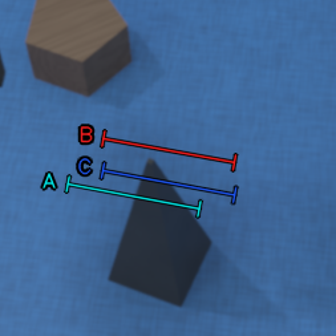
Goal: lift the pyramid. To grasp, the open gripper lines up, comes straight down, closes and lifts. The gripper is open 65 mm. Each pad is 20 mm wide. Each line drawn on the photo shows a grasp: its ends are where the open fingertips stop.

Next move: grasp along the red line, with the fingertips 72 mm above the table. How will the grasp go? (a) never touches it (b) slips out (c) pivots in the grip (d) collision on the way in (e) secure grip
a
